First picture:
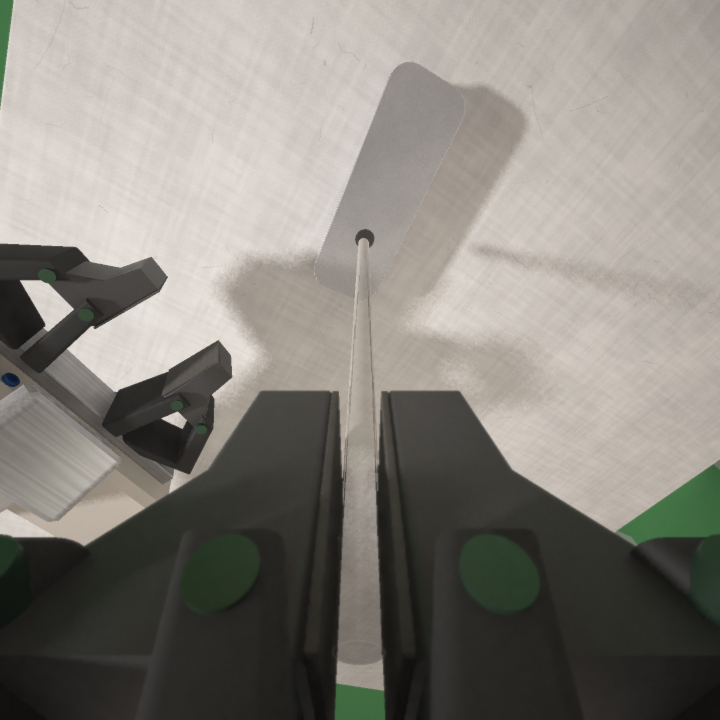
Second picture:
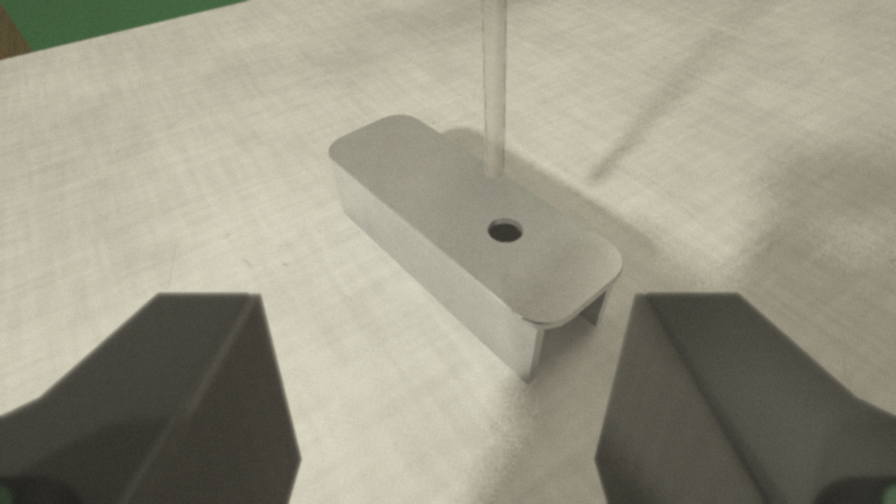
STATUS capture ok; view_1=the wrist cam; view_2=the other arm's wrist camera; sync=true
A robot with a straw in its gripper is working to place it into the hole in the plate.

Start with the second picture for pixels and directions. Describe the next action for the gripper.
Swing the straw's rear end 2.1° to the right and 4.4° further from the camera, pivoting on its tip. Move the straw 4 mm to the right. Then push it straight in.
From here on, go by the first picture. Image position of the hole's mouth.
[364, 239]
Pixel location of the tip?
[363, 243]
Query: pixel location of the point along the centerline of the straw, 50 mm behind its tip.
[363, 277]
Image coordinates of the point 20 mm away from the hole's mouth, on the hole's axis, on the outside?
[368, 249]
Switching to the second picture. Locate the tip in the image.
[495, 171]
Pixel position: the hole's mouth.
[505, 230]
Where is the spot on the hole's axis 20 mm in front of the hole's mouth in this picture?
[509, 173]
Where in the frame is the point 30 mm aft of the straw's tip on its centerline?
[494, 59]
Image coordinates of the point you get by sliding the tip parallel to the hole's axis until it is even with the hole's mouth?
[492, 232]
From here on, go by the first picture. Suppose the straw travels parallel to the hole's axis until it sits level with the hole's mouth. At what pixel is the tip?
[360, 233]
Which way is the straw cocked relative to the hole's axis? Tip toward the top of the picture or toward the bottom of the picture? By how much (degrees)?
Down, 0.6°
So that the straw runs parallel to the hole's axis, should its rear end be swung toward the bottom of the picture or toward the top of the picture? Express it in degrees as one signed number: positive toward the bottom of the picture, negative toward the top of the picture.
0.6
